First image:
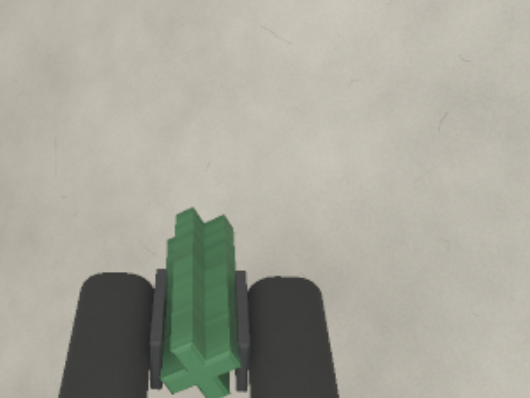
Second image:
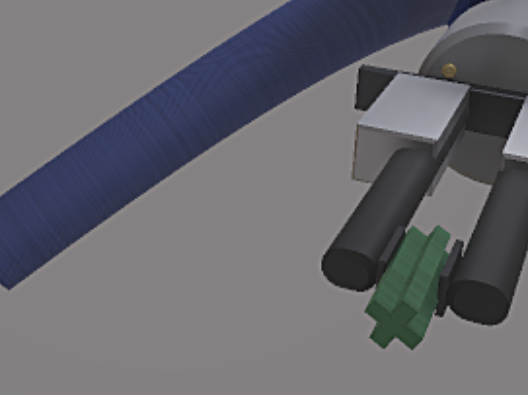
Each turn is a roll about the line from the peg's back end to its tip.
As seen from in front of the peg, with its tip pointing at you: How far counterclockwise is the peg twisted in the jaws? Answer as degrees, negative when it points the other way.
-30
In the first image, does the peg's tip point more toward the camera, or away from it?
Away
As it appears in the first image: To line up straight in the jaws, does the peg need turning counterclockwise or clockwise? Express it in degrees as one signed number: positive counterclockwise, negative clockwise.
-30
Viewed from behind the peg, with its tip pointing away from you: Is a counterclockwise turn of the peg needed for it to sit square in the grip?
No
